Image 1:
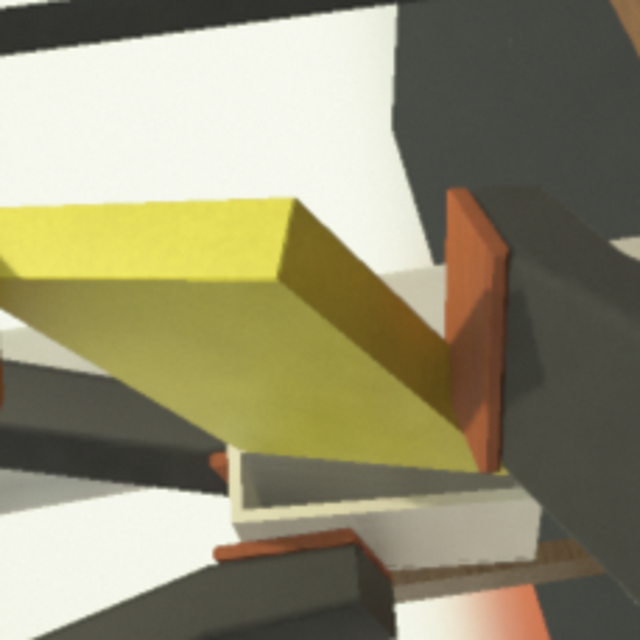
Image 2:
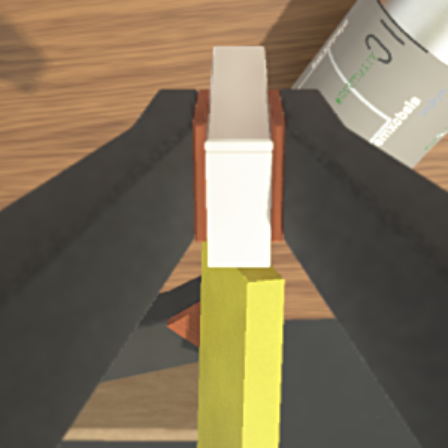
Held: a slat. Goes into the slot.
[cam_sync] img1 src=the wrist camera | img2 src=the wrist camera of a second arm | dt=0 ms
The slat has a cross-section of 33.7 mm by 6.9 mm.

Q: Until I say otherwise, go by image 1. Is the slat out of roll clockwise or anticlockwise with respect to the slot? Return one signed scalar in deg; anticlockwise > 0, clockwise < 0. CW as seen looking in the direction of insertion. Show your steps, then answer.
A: Across its tip, its midline runs from (369, 463) to (379, 404)
Matched to the slot, that would run from (377, 463) to (371, 405)
So it's rolled about 16° clockwise
So: -16
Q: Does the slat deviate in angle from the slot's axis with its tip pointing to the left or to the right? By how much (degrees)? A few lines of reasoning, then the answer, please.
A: Tip at (374, 433)
50 mm back along its center line: (136, 260)
If it were straight, that would be at (334, 204)
The difference has a component of 207.0 px to the left
At about 11.98 px/mm, that's 207.0 / 11.98 = 17.3 mm
Its tail end leans asin(17.3 / 50) = 20° that way, so its tip points to the right
So: right, 20 degrees
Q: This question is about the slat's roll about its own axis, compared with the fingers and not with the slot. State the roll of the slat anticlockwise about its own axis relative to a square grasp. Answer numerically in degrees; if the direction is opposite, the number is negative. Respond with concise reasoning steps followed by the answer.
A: Across its tip, its midline runs from (369, 463) to (379, 404)
Square in the fingers, that would run from (377, 463) to (371, 405)
So it's rolled about 16° clockwise
So: -16
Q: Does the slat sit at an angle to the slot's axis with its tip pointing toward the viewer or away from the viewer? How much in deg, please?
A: 0 degrees
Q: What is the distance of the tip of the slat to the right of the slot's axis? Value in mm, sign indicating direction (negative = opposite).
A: +0.1
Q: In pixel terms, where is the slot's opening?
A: (380, 469)
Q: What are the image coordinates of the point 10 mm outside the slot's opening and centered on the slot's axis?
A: (374, 438)
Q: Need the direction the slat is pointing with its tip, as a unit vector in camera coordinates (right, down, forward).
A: [0.50, 0.43, 0.76]
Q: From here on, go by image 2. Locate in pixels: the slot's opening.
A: (238, 201)
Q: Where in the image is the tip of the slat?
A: (239, 248)
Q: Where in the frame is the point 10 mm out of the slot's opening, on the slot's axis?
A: (238, 242)
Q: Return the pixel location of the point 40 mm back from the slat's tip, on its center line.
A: (233, 433)
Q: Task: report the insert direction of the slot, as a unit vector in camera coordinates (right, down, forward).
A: [0.00, -0.89, -0.45]
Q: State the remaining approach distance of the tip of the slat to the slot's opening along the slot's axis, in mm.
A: 11.5 mm
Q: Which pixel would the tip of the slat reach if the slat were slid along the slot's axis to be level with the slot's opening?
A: (239, 201)
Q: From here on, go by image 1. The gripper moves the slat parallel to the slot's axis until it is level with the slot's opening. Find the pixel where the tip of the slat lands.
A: (380, 469)
